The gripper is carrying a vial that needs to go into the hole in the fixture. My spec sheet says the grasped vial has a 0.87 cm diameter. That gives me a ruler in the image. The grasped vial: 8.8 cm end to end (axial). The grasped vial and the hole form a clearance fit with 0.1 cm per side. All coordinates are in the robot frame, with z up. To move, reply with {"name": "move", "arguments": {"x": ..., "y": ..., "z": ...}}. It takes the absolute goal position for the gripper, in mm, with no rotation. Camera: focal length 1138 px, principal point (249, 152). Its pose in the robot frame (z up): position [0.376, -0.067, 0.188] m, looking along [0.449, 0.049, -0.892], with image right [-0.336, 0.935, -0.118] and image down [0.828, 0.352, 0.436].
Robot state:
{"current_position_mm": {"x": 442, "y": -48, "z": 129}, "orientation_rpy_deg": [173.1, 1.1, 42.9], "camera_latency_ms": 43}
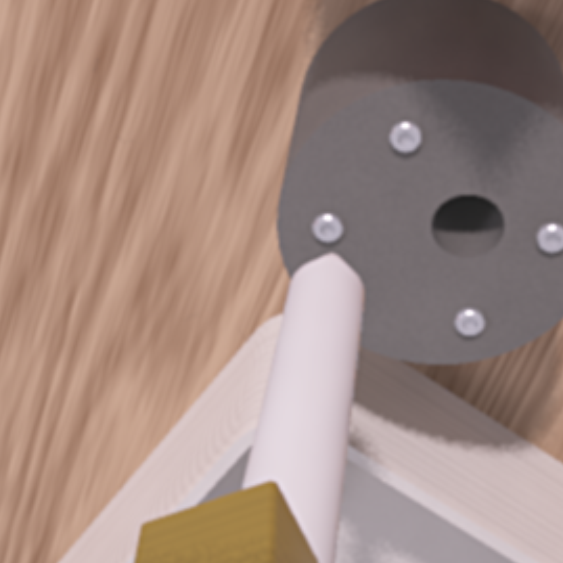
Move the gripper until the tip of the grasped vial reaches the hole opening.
{"name": "move", "arguments": {"x": 445, "y": -27, "z": 101}}

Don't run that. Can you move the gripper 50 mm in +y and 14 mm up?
{"name": "move", "arguments": {"x": 442, "y": 2, "z": 143}}
